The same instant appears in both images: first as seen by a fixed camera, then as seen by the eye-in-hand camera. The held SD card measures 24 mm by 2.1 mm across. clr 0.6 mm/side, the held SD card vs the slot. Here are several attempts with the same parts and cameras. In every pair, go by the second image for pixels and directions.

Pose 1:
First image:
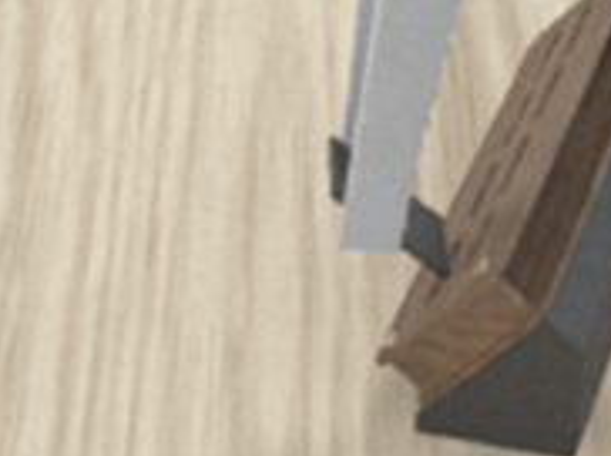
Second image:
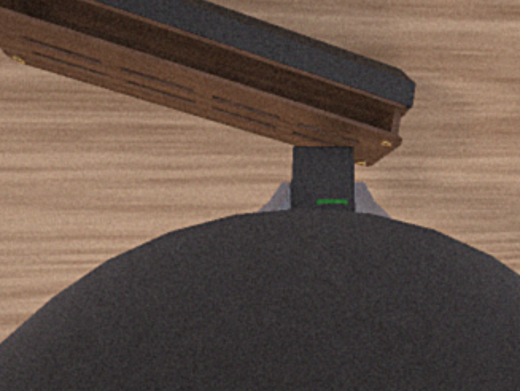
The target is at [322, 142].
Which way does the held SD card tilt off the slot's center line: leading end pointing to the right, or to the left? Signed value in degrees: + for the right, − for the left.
-12.5
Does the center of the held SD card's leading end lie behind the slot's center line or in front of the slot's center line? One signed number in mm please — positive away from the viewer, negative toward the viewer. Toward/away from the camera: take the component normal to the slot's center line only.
-3.9
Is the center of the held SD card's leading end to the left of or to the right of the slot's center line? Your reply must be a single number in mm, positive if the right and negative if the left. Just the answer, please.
+0.8
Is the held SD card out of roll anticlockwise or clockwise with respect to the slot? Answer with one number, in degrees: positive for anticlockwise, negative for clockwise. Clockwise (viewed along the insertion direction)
+14.7

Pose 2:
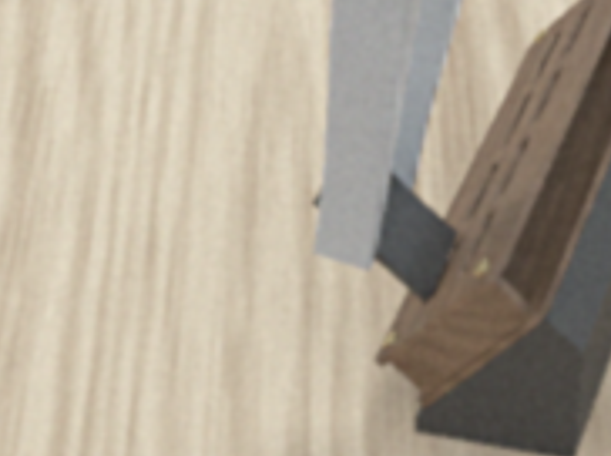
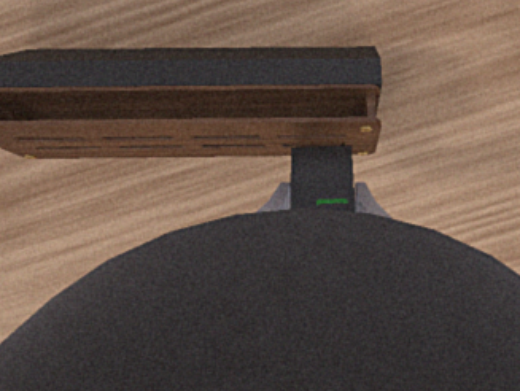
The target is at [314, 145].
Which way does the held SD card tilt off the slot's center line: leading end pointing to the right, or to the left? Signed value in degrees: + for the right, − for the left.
-2.1
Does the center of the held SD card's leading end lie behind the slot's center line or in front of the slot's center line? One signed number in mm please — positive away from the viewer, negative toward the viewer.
-2.2
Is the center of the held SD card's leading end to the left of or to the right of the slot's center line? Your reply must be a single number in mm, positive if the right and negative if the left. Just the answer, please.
+3.0
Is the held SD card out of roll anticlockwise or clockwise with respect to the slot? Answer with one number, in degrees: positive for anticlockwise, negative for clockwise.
-2.1
